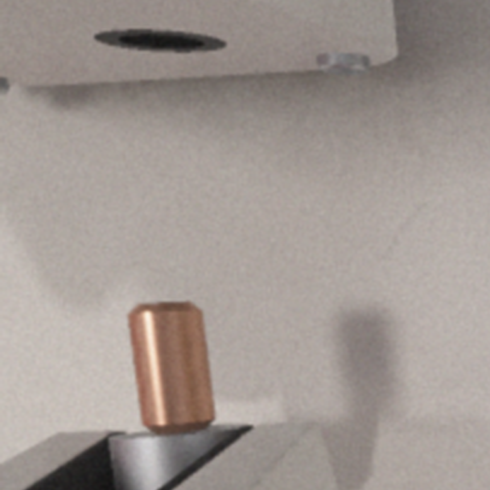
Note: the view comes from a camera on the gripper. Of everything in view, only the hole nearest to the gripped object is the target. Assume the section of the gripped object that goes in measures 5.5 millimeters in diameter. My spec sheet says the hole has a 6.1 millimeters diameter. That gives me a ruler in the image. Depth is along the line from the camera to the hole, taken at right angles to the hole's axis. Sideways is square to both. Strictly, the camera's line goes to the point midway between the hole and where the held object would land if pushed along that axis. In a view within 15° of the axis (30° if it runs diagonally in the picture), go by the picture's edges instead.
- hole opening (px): (162, 41)
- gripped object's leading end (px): (164, 302)
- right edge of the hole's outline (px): (204, 43)
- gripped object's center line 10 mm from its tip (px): (179, 419)
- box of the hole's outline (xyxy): [118, 33, 204, 48]
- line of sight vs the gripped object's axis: 89°
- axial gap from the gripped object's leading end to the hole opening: 22 mm
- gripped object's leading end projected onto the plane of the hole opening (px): (133, 40)
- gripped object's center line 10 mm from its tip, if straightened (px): (177, 419)

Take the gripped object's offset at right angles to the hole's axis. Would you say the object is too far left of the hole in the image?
Yes

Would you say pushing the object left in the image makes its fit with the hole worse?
Yes
